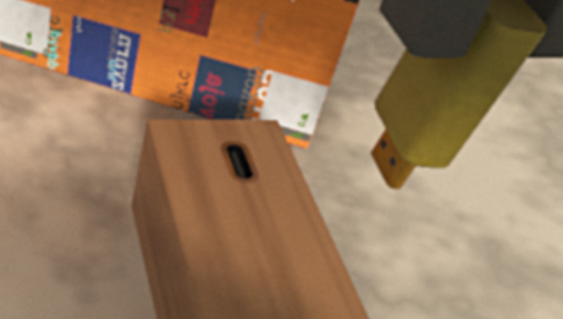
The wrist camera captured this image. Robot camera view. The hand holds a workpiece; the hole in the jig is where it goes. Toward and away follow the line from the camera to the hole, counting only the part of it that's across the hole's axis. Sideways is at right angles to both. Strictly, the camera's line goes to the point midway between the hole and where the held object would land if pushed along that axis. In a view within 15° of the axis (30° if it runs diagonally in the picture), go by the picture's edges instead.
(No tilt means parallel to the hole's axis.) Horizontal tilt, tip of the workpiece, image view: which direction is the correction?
Right
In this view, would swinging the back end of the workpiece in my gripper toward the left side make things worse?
No
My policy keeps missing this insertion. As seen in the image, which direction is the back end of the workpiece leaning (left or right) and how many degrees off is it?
Right, 7.8 degrees
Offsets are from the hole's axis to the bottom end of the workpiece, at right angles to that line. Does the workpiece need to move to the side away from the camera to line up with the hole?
Yes
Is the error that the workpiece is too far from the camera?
No
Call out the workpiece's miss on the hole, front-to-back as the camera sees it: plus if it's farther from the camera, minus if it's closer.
-2.4 mm
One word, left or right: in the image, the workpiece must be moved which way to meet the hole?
left
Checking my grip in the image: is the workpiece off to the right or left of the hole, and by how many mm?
Right, 20.3 mm
